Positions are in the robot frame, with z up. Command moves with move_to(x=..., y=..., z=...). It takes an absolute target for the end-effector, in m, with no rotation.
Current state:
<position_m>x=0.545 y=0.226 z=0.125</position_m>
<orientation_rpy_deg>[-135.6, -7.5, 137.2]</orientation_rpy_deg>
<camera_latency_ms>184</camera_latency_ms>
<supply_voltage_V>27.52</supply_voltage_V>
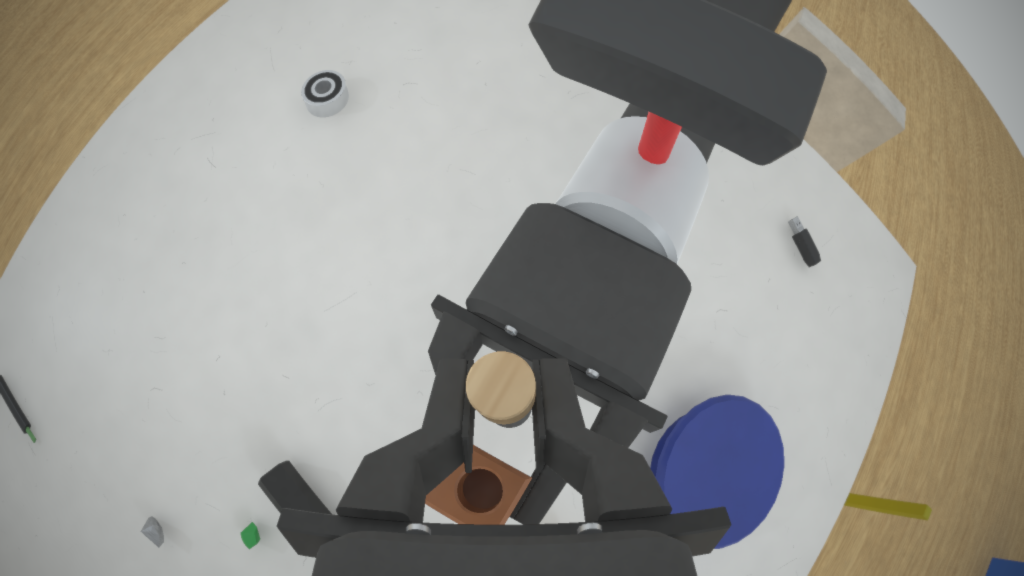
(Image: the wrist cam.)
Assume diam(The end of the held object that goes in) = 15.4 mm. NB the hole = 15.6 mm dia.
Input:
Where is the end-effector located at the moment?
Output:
x=0.545 y=0.226 z=0.125
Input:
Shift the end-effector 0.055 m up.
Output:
move_to(x=0.545, y=0.226, z=0.180)
